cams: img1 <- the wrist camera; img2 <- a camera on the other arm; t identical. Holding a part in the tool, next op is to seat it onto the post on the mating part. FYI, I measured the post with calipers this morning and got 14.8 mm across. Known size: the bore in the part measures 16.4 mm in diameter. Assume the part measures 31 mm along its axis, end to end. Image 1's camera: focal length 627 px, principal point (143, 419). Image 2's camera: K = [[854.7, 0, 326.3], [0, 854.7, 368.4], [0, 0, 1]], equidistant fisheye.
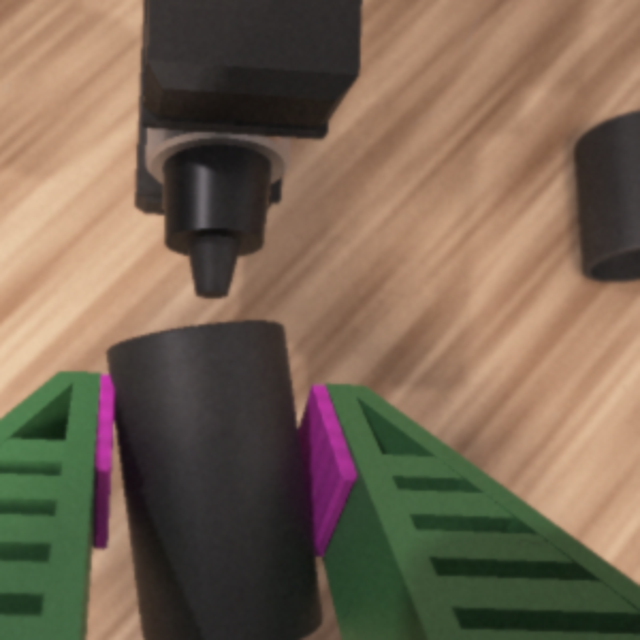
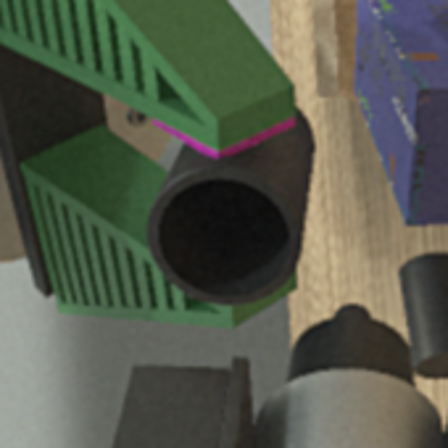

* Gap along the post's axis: 0.0087 m
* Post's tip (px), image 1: (211, 294)
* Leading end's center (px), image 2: (223, 239)
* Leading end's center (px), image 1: (194, 339)
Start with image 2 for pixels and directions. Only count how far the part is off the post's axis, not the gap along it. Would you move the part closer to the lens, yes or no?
No
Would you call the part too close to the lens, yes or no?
Yes
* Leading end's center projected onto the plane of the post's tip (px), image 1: (197, 259)
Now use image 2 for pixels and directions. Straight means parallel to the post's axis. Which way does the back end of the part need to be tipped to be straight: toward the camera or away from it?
The back end needs to be tipped toward the camera.
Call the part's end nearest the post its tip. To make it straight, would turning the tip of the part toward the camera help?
No
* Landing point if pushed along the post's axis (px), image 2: (213, 286)
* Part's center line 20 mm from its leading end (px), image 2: (243, 174)
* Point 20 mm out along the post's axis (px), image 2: (354, 215)
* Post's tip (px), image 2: (352, 317)
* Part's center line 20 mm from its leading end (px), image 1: (217, 521)
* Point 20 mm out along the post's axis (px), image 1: (205, 443)
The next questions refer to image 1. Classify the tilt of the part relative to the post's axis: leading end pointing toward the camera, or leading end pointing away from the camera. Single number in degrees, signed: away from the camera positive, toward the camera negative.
-1
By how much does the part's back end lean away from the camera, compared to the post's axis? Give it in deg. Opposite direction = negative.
1
